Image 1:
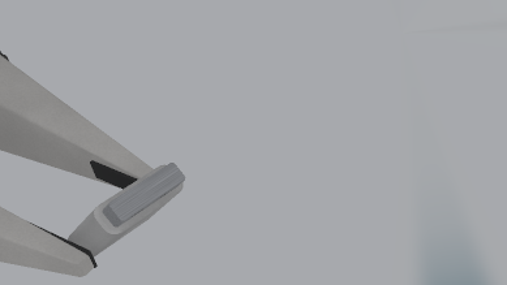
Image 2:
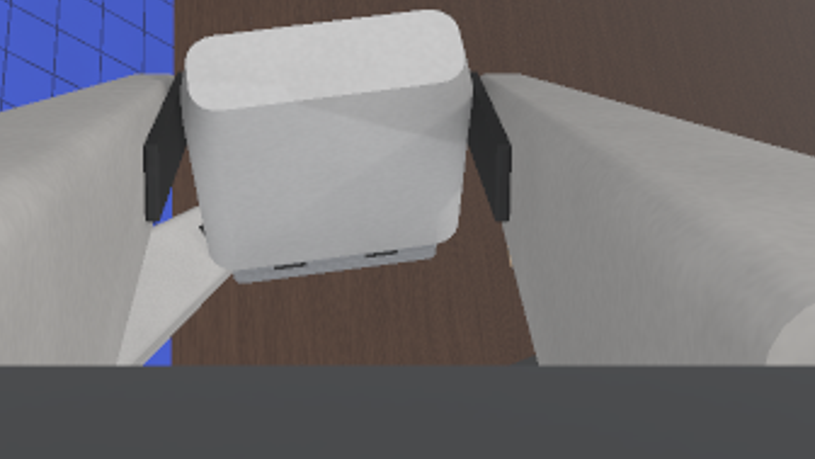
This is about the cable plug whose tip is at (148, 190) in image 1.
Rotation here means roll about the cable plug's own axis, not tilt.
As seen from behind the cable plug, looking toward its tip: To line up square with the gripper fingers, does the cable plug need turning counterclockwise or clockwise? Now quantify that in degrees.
8 degrees clockwise
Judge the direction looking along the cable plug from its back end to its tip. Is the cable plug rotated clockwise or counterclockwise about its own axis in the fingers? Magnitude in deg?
8 degrees counterclockwise
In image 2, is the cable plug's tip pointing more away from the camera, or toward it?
Away
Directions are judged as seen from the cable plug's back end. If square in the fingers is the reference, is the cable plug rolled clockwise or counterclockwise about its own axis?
Counterclockwise
